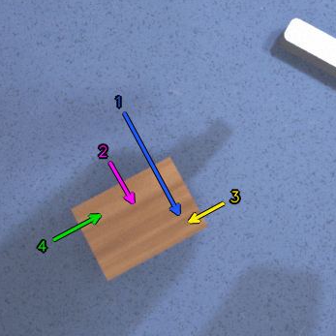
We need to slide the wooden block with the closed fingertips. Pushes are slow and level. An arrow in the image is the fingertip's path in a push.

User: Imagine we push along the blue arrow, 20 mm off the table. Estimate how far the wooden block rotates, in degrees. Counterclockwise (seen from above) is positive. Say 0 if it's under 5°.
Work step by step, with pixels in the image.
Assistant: The push goes from (124, 113) to (178, 213).
In the image, it goes mostly down.
The center of mass is at (140, 216).
The push's line passes right of the center of mass.
Pushing down, right of the center of mass, turns it clockwise.
Answer: -48
